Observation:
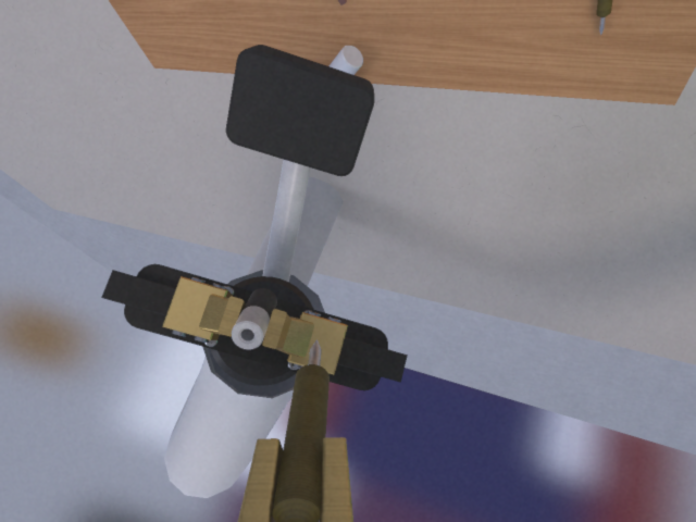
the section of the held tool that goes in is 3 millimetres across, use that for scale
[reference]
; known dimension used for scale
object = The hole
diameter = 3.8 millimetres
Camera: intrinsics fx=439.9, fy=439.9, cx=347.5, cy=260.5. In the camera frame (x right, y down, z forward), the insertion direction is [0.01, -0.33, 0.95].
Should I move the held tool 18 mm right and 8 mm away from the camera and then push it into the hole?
Not yet. That move goes the wrong way. Swing the held tool's tail end 2° left and 5° towards the camera, pivoting on its tip. Shift the held tool 18 mm left and 8 mm away from the camera. Then guide it straight in.
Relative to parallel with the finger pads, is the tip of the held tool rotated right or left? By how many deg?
0°
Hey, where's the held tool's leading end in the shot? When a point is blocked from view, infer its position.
(316, 340)
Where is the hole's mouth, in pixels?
(247, 336)
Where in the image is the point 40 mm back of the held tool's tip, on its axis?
(302, 467)
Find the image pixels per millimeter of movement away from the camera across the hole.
3.1
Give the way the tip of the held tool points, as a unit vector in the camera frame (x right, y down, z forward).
[0.00, -0.42, 0.91]
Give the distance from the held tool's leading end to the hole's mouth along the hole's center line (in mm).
6 mm
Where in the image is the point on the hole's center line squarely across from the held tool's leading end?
(242, 346)
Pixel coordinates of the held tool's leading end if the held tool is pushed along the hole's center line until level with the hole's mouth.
(318, 330)
